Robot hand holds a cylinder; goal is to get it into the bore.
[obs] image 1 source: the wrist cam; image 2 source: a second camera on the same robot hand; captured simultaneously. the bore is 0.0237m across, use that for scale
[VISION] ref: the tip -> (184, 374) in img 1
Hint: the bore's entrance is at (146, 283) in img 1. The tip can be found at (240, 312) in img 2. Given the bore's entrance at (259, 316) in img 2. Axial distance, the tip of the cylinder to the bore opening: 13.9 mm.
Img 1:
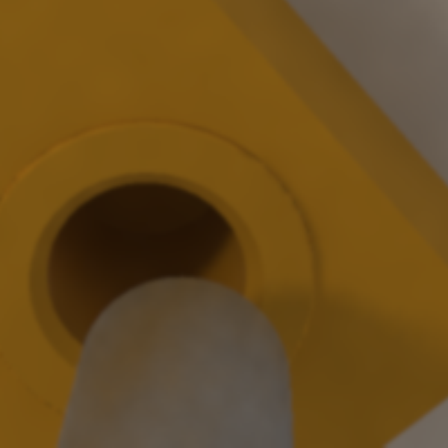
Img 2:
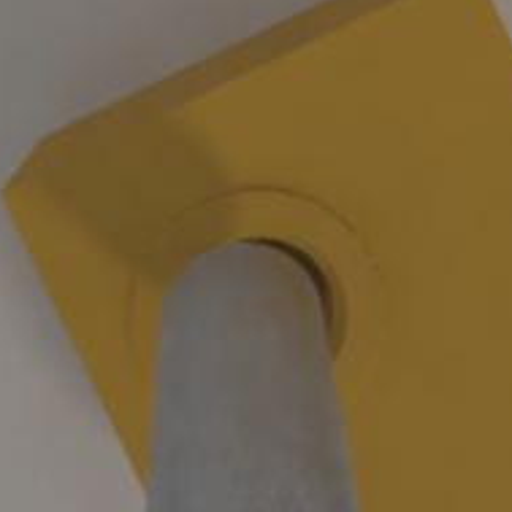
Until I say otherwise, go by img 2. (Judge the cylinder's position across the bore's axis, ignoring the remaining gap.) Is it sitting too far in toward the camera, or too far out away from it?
Too far in toward the camera
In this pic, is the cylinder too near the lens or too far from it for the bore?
Too near
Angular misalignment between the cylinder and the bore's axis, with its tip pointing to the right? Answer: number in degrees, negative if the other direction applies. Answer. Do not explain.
-1
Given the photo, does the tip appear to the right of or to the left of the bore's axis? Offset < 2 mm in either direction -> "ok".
Left
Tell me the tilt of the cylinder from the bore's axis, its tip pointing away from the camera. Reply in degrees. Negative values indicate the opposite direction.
-8
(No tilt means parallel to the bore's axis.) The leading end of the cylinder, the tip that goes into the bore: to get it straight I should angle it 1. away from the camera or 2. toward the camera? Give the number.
1
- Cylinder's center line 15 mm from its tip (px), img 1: (178, 427)
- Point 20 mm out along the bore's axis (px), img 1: (146, 365)
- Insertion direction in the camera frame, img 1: [0.02, -0.21, 0.98]
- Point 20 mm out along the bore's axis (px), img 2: (261, 363)
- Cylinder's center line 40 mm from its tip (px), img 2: (249, 472)
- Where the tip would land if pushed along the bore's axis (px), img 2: (240, 283)
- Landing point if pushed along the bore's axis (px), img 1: (182, 317)
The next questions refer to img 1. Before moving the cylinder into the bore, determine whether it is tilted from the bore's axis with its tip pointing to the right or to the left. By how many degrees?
Right, 3°
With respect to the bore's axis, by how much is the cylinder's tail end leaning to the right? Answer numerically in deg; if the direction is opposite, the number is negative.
-3
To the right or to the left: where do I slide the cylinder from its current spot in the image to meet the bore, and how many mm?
To the left, 4 mm
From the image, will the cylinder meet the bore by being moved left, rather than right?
Yes
